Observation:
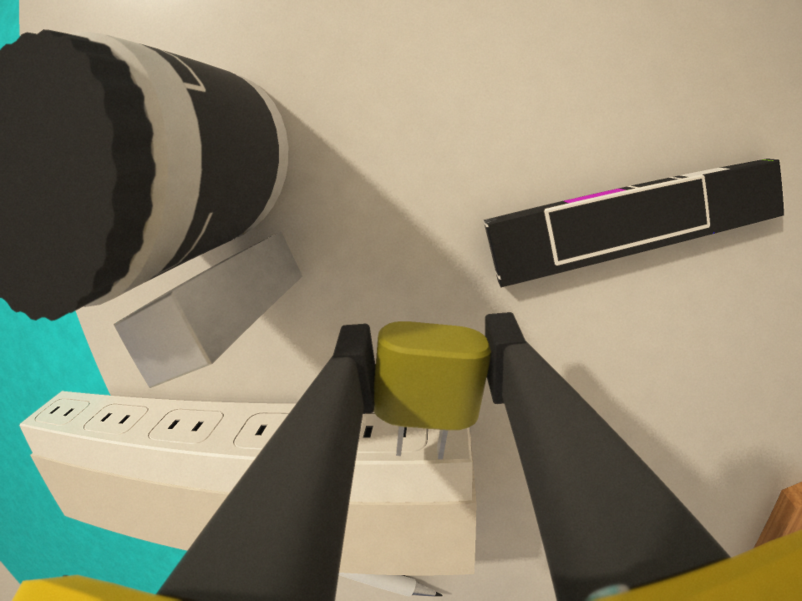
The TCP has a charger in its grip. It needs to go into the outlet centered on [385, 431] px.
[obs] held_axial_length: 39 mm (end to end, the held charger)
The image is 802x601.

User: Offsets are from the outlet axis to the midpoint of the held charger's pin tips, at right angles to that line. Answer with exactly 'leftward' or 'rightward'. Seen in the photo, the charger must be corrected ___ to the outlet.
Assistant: leftward
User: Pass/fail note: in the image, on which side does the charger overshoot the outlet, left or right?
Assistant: Right
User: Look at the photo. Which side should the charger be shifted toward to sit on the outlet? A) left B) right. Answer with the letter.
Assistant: A
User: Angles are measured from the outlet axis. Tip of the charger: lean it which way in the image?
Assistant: Right
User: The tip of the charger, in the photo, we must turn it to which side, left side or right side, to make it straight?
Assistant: right
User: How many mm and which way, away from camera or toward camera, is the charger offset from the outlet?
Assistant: 23.4 mm toward the camera.
